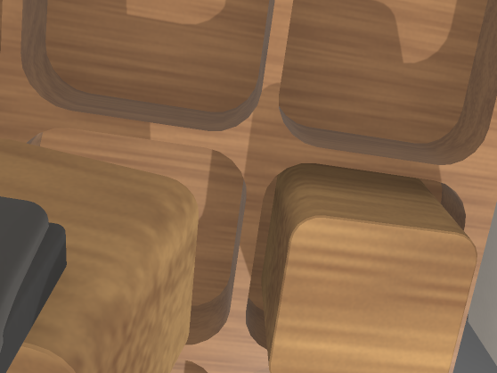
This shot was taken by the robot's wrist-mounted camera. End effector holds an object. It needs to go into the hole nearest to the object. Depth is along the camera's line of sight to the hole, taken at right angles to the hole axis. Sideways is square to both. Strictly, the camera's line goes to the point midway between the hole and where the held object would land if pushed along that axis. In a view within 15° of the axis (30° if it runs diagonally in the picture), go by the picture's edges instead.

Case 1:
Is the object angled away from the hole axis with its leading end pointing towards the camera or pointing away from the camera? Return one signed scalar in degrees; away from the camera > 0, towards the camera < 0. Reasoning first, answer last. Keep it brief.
Leading end at (90, 251)
10 mm back along its center line: (57, 290)
If it were straight, that would be at (77, 278)
The difference has a component of 20.0 px away from the camera
At about 6.67 px/mm, that's 20.0 / 6.67 = 3.0 mm
Its tail end leans asin(3.0 / 10) = 17° that way, so its leading end points towards the camera
So: -17
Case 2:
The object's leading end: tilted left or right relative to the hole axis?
right
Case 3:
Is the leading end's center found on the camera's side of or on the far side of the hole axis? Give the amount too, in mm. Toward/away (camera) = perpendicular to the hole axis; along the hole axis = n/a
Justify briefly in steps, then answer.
Leading end at (90, 251), hole at (129, 243)
Gap along the axis ≈ 22.4 mm
Pushed straight in, it lands at (112, 205)
Its miss has a component of 30.2 px towards the camera
Scale that way ≈ 5.24 px/mm
Offset = 30.2 / 5.24 = 5.8 mm
So: camera's side, 5.8 mm
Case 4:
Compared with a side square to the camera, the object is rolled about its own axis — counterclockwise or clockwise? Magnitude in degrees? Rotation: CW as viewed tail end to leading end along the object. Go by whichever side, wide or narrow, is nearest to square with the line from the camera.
counterclockwise, 31°
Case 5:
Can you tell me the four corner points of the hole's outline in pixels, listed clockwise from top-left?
(17, 120), (252, 154), (224, 348), (9, 330)
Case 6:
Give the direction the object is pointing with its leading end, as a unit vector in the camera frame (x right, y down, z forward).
[0.14, -0.51, 0.85]
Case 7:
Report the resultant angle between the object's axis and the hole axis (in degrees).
20°
